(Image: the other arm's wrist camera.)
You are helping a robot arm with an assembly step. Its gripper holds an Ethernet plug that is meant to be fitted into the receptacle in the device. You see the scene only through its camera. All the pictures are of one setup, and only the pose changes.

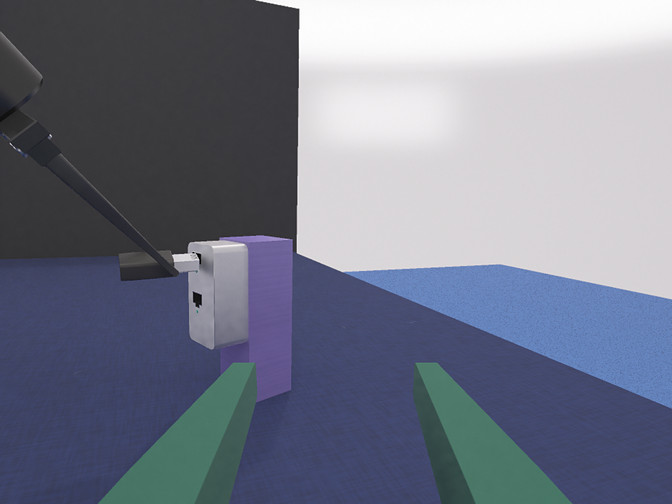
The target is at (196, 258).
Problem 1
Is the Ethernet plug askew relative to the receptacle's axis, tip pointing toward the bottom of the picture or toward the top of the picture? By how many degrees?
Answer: 1° down
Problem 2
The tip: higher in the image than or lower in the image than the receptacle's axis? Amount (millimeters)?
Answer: 2.2 mm lower
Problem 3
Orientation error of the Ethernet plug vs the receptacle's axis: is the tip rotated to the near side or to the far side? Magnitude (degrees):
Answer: 17° to the near side
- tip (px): (197, 261)
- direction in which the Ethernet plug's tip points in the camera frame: [0.89, -0.06, 0.45]

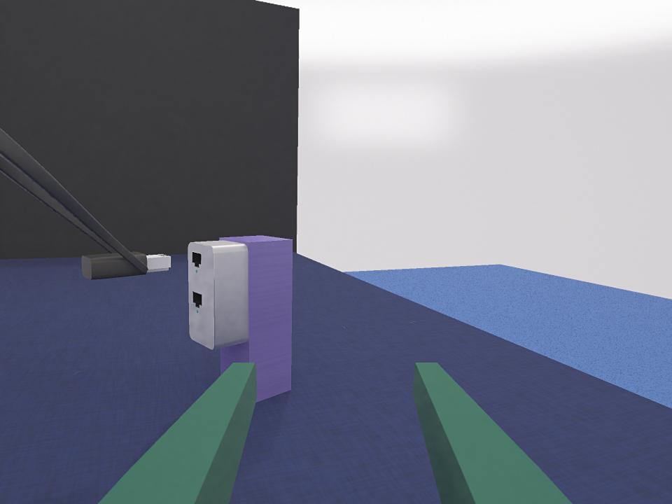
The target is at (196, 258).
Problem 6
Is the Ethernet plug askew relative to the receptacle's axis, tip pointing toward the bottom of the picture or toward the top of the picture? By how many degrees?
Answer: 0°
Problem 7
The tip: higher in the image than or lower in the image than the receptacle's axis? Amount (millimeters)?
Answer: 0.0 mm
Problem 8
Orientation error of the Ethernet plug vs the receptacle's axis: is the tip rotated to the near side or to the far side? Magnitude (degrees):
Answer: 0°
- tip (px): (166, 260)
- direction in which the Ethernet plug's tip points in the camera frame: [0.72, -0.06, 0.69]

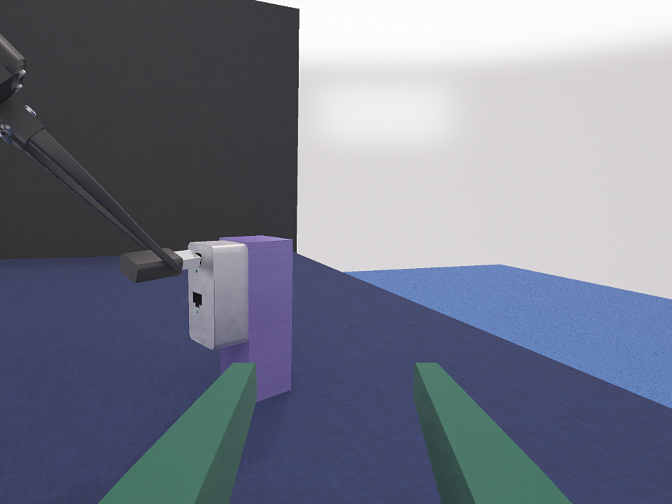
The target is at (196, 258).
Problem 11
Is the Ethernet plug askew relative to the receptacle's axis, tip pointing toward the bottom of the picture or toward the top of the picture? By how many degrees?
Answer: 3° up
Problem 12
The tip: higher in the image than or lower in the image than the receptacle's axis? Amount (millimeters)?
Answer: 0.1 mm higher
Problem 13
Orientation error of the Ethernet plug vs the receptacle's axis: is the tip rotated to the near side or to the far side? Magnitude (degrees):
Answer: 10° to the far side
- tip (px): (194, 258)
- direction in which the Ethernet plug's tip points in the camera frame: [0.59, -0.11, 0.80]

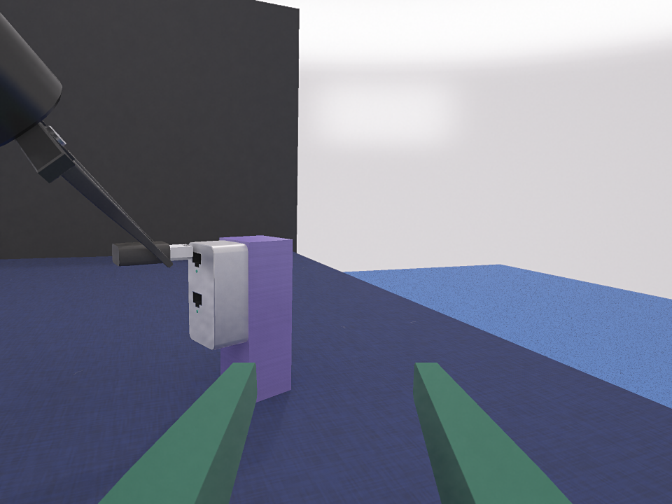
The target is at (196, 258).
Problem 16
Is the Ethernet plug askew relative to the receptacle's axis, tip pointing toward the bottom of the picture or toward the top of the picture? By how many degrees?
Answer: 1° down
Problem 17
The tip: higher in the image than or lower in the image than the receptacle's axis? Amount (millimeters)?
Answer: 5.4 mm higher
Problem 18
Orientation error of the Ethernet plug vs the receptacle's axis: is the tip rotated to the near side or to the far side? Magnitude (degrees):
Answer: 6° to the near side
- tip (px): (189, 250)
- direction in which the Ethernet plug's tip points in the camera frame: [0.79, -0.06, 0.61]
